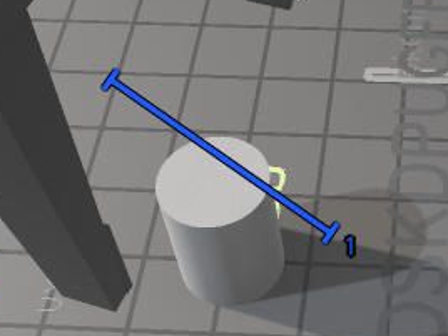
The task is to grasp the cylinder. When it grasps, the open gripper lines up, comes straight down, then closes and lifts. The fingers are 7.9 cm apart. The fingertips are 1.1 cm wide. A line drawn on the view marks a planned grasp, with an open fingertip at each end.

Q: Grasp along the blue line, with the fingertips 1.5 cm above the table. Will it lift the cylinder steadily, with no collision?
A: No
